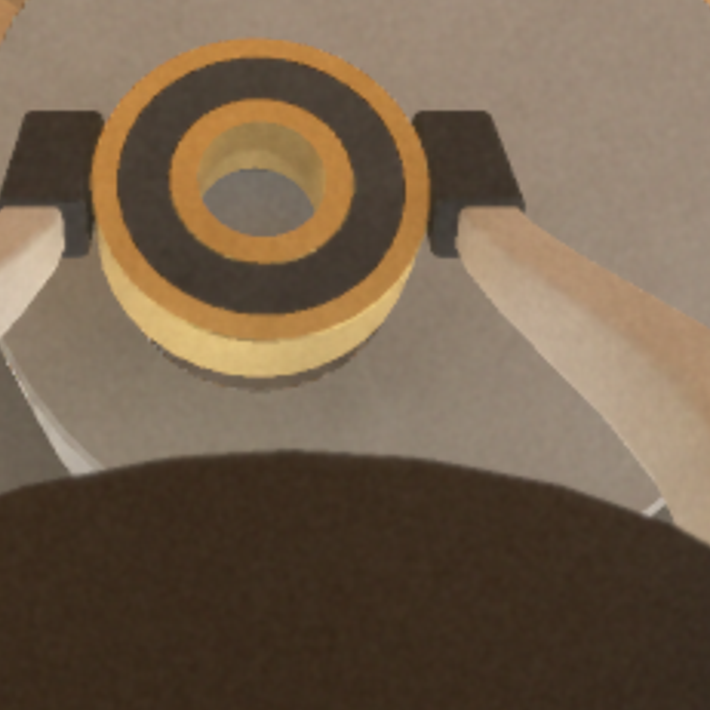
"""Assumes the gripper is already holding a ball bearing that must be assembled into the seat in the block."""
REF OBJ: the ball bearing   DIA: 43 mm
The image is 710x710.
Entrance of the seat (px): (258, 254)
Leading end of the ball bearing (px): (256, 221)
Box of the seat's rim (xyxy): [122, 135, 394, 387]
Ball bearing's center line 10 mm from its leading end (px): (260, 188)
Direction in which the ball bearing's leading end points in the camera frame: [-0.04, 0.53, 0.85]
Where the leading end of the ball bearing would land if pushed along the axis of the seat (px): (253, 295)
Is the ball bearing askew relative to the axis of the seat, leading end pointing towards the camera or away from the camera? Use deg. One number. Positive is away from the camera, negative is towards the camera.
0
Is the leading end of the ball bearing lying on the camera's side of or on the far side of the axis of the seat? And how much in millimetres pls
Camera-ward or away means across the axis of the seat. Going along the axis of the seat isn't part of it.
Camera's side, 7.0 mm
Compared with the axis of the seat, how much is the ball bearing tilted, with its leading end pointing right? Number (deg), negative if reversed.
-2
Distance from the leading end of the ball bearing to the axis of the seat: 7.0 mm
